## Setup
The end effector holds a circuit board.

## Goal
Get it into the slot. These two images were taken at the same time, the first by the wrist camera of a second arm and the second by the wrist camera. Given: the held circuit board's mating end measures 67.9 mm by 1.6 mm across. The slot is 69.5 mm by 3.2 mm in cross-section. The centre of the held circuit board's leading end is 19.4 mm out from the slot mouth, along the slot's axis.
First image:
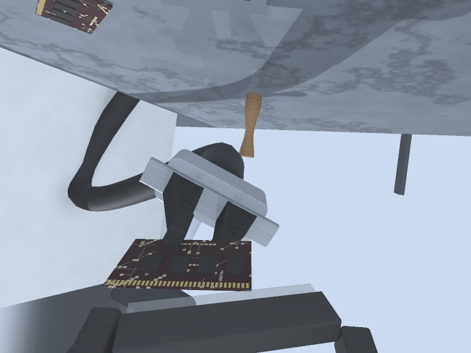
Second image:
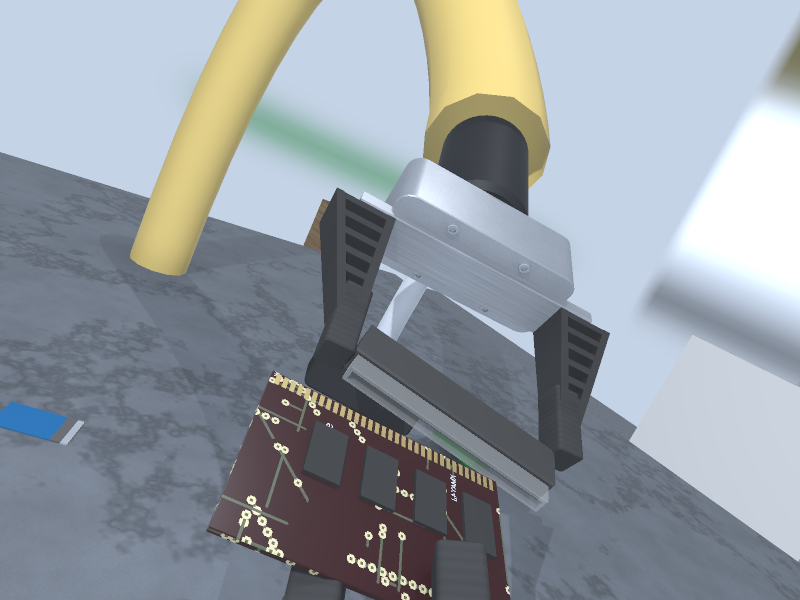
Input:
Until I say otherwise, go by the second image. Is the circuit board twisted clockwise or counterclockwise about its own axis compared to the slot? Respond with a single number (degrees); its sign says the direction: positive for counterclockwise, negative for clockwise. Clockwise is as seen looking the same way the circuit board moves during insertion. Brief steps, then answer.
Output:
Across its leading end, its midline runs from (276, 374) to (490, 480)
Matched to the slot, that would run from (275, 375) to (491, 480)
So it's rolled about 1° clockwise
Answer: -1
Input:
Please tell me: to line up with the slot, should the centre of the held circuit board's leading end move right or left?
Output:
right
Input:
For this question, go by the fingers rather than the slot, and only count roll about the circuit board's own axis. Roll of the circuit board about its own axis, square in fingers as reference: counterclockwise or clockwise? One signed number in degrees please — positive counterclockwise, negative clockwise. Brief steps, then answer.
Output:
Across its leading end, its midline runs from (276, 374) to (490, 480)
Square in the fingers, that would run from (264, 420) to (515, 440)
So it's rolled about 29° clockwise
Answer: -29
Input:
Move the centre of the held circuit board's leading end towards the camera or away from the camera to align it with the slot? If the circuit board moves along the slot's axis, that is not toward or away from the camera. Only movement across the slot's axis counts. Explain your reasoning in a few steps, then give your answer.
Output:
The second image: leading end at (389, 430), slot at (445, 440)
The first image: leading end at (176, 288), slot at (223, 298)
Let g be the gap along the axis, d the offset away from the second image's camera, and s the offset to the right in the second image
s ≈ -15.4 mm
In the second image it looks 1.5 mm out along the axis: 0.64 g + 0.77 d + 0.06 s = 1.5
In the first image it looks -19.8 mm across the axis (right is positive): 0.49 d + 0.87 s = -19.8
Solving: g = 19.5 mm, d = -13.1 mm
Answer: away
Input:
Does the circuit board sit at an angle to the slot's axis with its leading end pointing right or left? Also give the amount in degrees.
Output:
left, 12 degrees
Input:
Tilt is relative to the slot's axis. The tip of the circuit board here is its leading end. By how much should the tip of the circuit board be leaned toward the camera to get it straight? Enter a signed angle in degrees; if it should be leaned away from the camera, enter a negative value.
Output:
-4°
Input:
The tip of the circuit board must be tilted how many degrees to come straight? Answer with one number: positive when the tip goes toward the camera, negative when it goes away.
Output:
-4°
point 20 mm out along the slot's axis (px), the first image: (217, 269)
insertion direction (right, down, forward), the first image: [0.18, 0.29, -0.94]
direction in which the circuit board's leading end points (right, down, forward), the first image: [-0.04, 0.30, -0.95]
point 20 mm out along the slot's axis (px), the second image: (432, 488)
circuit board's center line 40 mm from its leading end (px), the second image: (374, 579)
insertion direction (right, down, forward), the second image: [0.24, -0.40, 0.88]
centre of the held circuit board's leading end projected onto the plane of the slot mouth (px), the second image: (406, 389)
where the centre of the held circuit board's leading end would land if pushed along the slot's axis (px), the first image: (176, 319)
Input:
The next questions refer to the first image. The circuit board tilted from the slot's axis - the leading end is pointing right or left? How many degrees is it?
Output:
left, 13 degrees
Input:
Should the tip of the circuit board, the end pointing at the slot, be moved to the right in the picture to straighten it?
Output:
Yes
